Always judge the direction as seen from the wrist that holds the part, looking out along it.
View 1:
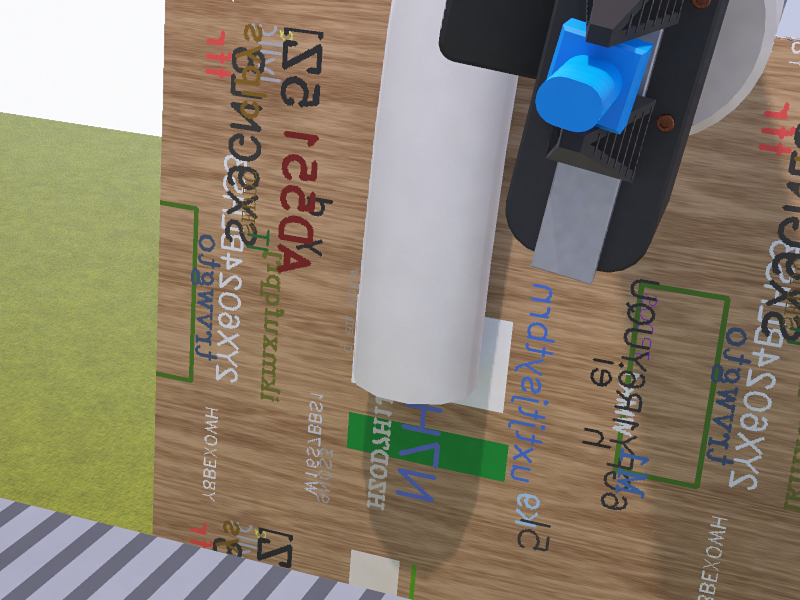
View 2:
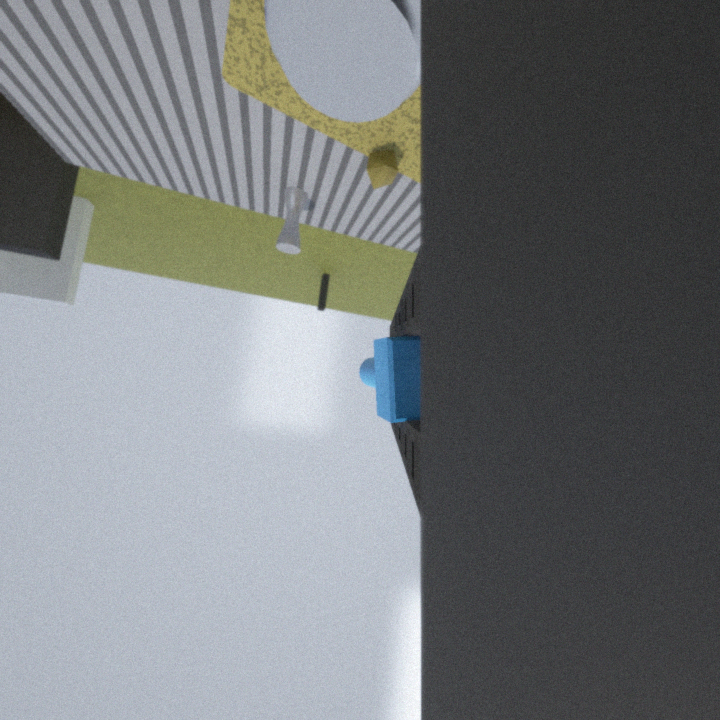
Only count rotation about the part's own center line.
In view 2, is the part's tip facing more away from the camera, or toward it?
Away
